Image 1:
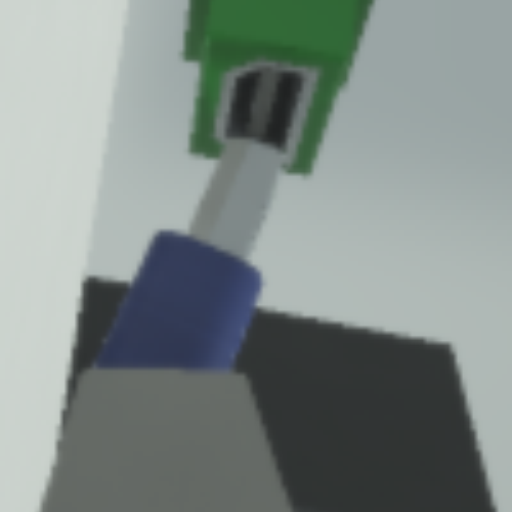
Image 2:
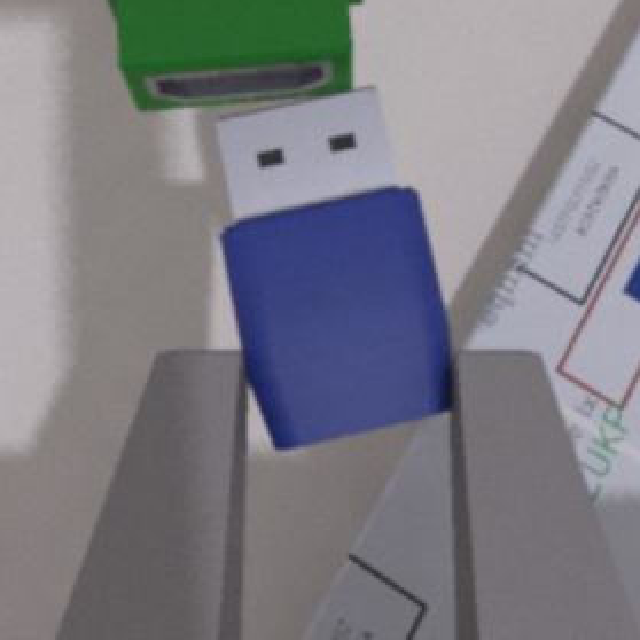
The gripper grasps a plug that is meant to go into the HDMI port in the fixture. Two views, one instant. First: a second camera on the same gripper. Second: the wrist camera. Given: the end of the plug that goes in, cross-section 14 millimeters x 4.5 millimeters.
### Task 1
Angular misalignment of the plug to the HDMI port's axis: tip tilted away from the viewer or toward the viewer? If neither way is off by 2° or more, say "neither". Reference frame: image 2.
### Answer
toward
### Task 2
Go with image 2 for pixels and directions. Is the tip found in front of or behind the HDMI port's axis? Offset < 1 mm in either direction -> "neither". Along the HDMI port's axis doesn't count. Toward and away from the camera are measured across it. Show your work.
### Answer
Image 2: tip at (296, 104), HDMI port at (241, 83)
Image 1: tip at (252, 168), HDMI port at (261, 113)
Let g be the gap along the axis, d the offset away from image 2's camera, and s the offset to the right in image 2
s ≈ 4.6 mm
In image 2 it looks 2.2 mm out along the axis: 0.93 g + 0.38 d - 0.01 s = 2.2
In image 1 it looks -0.1 mm across the axis (right is positive): -1.0 d - 0.07 s = -0.1
Solving: g = 2.5 mm, d = -0.2 mm
Final answer: neither
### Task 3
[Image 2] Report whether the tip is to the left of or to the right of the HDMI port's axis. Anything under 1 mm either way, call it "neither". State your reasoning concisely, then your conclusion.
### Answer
Tip at (296, 104), HDMI port at (241, 83)
Gap along the axis ≈ 2.5 mm
Pushed straight in, it lands at (293, 78)
Its miss has a component of 53.0 px to the right
Scale that way ≈ 11.46 px/mm
Offset = 53.0 / 11.46 = 4.6 mm
Final answer: right
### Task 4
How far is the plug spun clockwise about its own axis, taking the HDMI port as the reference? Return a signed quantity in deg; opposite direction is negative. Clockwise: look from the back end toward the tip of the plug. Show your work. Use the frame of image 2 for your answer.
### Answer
Across its tip, its midline runs from (216, 121) to (374, 88)
Matched to the HDMI port, that would run from (216, 121) to (374, 87)
So it's rolled about 0°
Final answer: 0
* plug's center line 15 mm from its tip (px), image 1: (175, 346)
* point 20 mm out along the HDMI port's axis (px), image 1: (221, 368)
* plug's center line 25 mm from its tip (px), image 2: (358, 401)
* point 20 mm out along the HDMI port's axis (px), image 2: (255, 314)
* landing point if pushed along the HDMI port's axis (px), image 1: (256, 140)
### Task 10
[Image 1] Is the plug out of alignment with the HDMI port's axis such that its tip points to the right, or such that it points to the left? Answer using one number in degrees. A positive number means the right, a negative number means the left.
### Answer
+14
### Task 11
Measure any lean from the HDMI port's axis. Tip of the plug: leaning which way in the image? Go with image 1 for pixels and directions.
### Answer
Right
